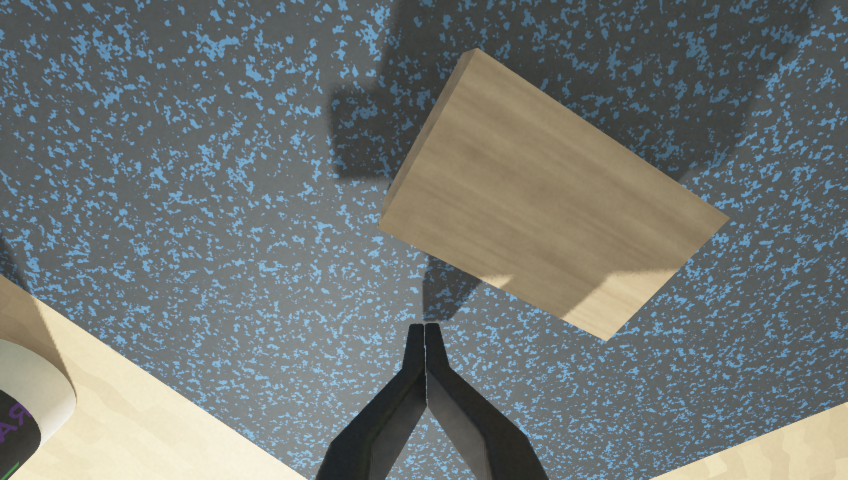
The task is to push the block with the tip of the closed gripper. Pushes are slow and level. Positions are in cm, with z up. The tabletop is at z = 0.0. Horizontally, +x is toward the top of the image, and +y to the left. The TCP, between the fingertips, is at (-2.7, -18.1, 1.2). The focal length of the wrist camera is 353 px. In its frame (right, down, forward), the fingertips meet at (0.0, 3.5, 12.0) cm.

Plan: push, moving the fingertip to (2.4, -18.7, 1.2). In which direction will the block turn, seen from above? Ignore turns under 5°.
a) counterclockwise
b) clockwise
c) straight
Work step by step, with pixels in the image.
The push goes from (424, 344) to (447, 200).
In the image, it goes mostly up.
The center of mass is at (539, 206).
The push's line passes left of the center of mass.
Pushing up, left of the center of mass, turns it clockwise.
Answer: b
